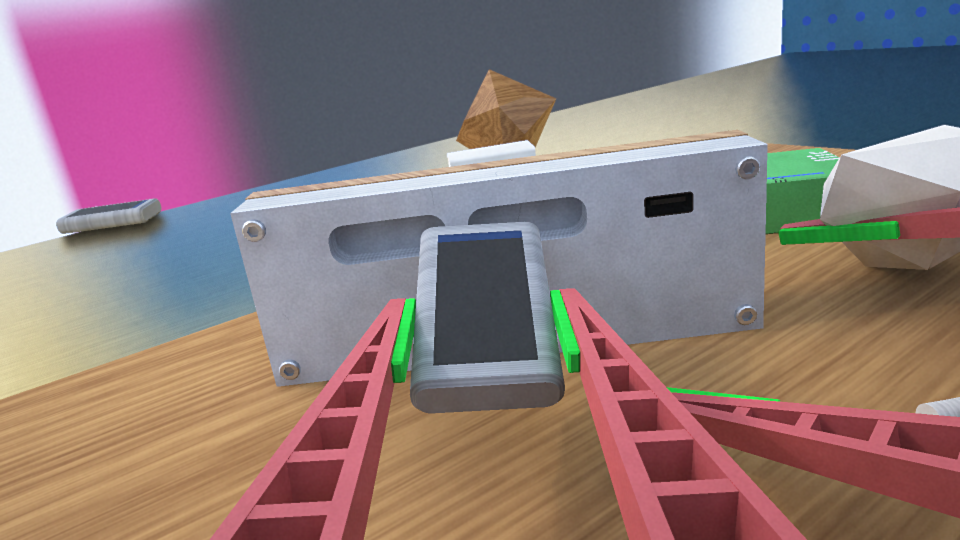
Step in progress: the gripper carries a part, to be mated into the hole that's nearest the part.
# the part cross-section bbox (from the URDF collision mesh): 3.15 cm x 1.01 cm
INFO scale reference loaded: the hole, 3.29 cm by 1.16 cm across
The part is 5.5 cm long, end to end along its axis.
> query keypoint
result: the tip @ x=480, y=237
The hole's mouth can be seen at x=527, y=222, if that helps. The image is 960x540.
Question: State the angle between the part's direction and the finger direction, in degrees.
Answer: 18.9 degrees
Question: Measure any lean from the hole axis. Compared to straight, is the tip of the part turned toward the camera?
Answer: Yes
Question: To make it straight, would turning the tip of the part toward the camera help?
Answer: No
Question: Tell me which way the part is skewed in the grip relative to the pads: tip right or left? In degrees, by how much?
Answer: Right, 0.2 degrees
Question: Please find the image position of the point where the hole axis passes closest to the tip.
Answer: x=529, y=230
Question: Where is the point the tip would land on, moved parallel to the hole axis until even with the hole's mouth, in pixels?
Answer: x=479, y=229
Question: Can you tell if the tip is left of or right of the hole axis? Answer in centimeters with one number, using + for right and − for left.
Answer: -1.3
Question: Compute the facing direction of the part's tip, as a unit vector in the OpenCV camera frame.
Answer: [-0.03, -0.63, 0.78]
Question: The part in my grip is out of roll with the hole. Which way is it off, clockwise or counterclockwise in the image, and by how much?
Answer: Clockwise, by 3.9°.
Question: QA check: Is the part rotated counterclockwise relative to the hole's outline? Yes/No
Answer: No
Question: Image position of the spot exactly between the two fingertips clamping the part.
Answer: x=483, y=302
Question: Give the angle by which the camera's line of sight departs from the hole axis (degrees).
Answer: 17.2 degrees
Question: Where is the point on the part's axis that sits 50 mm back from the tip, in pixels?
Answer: x=486, y=378
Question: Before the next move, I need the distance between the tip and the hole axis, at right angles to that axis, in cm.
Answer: 1.3 cm
